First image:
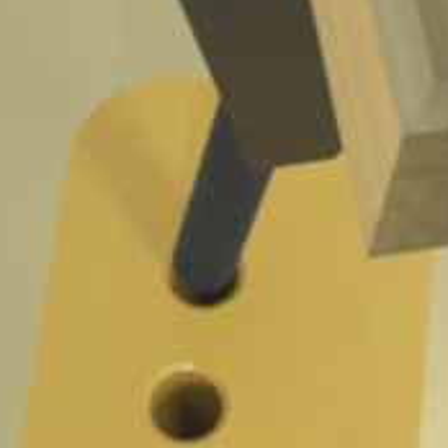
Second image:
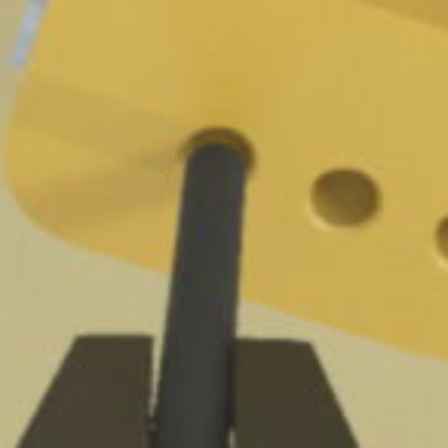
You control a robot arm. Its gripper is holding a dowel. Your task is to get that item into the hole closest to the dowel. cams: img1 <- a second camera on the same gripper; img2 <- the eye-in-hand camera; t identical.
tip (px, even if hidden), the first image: (203, 263)
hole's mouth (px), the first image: (203, 271)
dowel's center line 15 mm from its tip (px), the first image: (228, 188)
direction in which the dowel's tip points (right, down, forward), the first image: [-0.09, 0.43, 0.90]
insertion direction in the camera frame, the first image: [0.06, 0.45, 0.89]
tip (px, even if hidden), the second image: (215, 169)
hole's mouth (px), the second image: (217, 160)
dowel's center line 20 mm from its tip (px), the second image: (206, 267)
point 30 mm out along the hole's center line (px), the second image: (186, 358)
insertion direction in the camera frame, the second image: [0.04, -0.46, 0.89]
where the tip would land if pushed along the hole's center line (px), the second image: (217, 159)
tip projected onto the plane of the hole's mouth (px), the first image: (203, 271)
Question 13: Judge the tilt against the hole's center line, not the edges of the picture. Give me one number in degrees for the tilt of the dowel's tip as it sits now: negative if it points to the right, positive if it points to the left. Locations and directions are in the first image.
+8°
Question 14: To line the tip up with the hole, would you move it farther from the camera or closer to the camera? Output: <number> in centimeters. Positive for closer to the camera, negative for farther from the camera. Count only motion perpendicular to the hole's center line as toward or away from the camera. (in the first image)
0.00
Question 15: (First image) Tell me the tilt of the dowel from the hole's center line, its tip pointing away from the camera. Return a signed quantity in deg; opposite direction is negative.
1
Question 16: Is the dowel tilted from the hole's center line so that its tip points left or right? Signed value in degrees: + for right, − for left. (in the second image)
-1
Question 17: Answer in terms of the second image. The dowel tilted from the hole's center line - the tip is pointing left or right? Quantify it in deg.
1 degree left
